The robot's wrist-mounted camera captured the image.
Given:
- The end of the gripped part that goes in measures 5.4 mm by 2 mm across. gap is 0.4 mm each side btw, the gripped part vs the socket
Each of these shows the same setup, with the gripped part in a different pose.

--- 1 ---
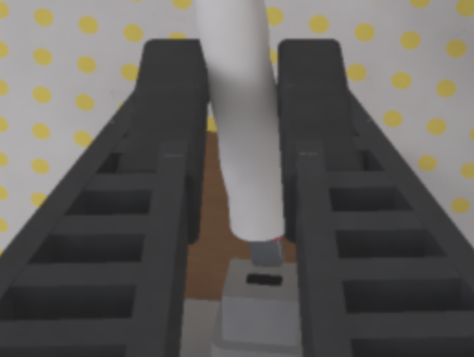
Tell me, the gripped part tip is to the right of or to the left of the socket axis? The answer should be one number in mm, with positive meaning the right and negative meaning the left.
0.7

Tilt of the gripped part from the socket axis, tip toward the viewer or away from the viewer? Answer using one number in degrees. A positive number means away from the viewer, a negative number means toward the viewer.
-1

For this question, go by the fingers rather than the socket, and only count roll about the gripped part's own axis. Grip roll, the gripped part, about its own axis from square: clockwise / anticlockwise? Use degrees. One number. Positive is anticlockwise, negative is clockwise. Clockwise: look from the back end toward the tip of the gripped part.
-14

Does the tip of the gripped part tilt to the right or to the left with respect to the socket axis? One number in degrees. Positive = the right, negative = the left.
7

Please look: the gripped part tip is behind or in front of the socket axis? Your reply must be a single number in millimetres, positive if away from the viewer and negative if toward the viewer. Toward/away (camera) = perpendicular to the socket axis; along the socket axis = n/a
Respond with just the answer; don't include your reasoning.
1.2

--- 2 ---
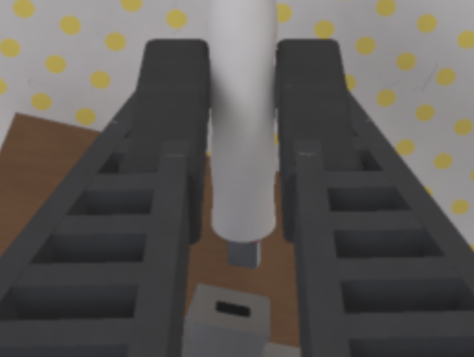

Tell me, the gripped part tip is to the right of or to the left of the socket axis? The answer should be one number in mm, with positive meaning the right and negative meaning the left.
-0.8

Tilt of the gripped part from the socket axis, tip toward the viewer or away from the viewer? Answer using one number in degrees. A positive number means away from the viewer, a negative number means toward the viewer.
4

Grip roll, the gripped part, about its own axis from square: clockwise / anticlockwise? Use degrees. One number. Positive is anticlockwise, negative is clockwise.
-13

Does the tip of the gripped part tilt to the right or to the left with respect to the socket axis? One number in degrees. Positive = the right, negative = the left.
15

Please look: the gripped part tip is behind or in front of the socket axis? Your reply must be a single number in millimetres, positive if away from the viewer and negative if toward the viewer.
3.0

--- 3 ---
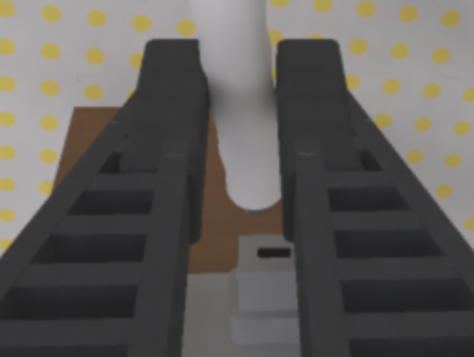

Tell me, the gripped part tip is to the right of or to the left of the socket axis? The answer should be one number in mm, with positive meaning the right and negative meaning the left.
-2.6

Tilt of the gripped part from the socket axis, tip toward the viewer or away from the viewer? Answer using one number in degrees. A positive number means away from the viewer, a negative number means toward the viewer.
20

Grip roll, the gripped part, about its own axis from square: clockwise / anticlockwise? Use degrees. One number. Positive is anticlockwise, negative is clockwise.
21

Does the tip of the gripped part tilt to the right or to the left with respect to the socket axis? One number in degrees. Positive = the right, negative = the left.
4

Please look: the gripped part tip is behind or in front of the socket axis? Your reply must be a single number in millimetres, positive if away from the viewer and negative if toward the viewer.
3.7

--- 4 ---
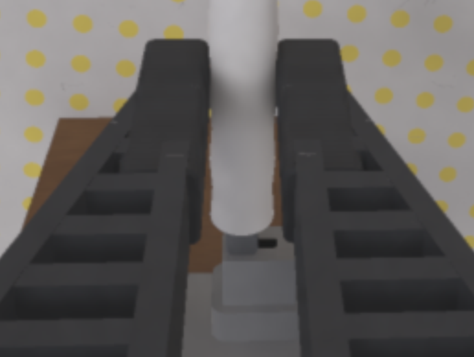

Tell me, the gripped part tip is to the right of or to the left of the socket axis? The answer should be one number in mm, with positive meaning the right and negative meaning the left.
-3.1

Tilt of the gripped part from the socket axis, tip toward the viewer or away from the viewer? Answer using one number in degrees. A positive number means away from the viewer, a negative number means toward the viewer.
7

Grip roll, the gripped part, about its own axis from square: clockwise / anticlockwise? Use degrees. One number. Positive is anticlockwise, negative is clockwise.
0

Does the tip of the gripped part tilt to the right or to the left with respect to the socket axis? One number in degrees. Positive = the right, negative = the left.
-1

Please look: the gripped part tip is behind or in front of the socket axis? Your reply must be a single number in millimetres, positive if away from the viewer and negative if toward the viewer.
-2.4
